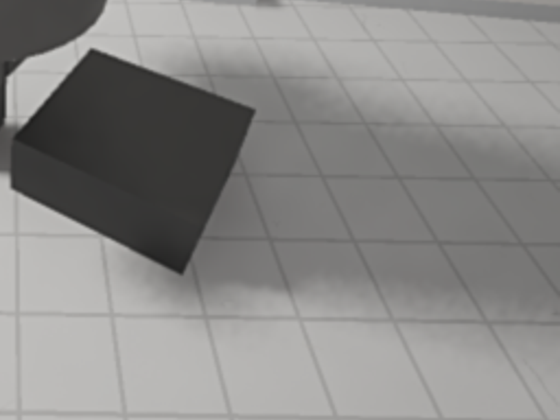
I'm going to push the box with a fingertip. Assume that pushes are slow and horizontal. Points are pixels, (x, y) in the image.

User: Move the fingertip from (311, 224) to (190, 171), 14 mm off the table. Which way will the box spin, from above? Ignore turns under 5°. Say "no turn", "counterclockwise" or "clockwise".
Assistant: no turn
